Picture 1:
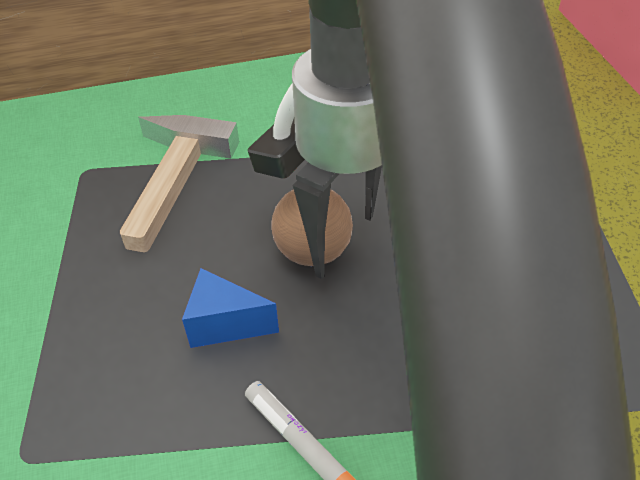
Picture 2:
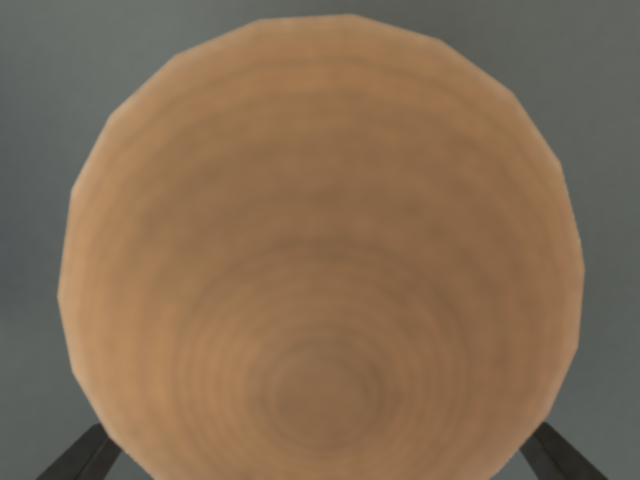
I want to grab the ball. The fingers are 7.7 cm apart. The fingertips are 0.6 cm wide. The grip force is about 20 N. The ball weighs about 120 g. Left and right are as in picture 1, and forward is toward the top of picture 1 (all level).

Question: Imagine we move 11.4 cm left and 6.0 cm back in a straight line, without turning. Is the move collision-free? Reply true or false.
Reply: false
